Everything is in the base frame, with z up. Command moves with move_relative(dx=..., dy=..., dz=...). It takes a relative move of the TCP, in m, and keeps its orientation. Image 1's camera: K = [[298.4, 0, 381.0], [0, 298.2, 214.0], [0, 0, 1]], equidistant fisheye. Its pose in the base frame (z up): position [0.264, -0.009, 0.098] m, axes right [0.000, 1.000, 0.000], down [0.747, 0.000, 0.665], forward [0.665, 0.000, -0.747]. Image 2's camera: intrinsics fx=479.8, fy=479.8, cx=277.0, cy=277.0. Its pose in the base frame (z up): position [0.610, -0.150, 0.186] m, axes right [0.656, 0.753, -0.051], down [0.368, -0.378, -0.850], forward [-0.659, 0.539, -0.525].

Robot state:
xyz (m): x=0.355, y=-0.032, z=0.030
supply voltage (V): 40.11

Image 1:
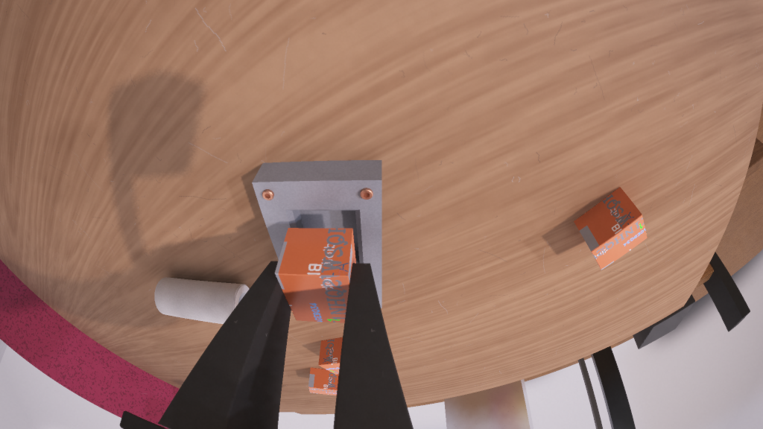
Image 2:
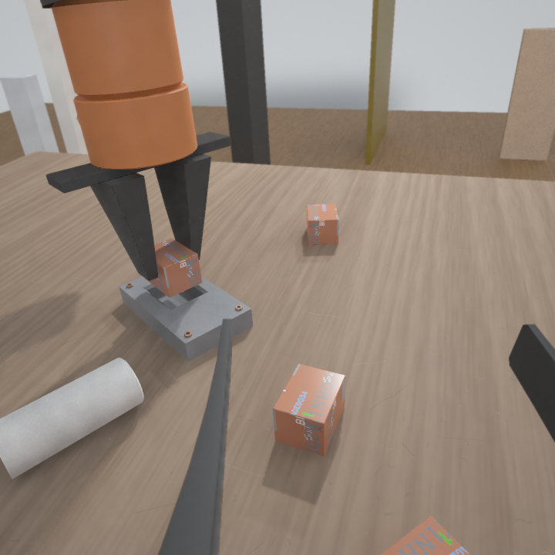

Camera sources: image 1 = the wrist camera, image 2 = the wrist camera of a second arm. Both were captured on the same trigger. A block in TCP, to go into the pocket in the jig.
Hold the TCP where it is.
move_relative(dx=0.000, dy=0.000, dz=0.000)
